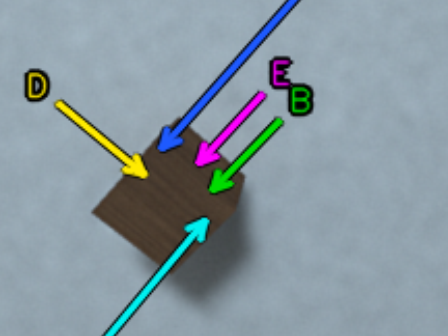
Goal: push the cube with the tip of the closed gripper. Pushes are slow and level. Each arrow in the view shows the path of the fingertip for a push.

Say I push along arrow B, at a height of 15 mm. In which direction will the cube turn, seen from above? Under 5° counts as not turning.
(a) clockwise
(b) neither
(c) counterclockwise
a
